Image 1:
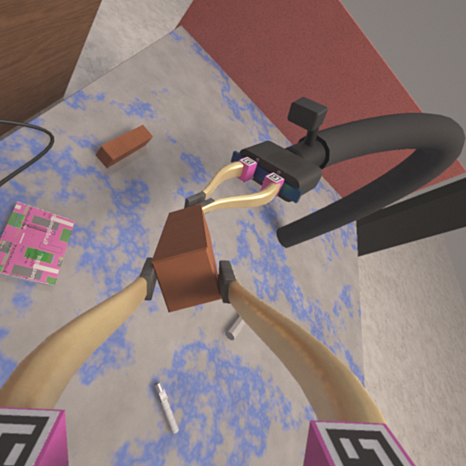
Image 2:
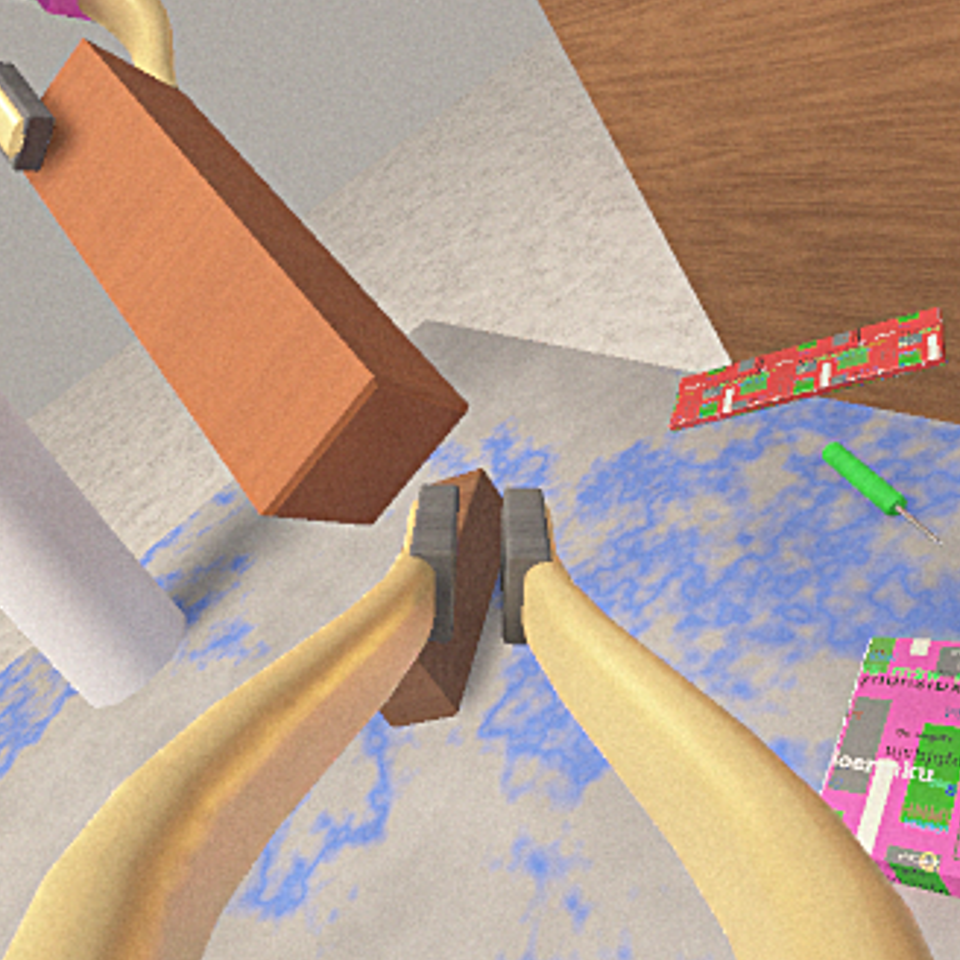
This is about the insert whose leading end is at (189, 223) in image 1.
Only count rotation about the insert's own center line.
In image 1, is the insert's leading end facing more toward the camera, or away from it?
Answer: Away

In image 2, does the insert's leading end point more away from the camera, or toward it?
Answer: Toward

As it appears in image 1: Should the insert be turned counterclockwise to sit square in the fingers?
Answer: No
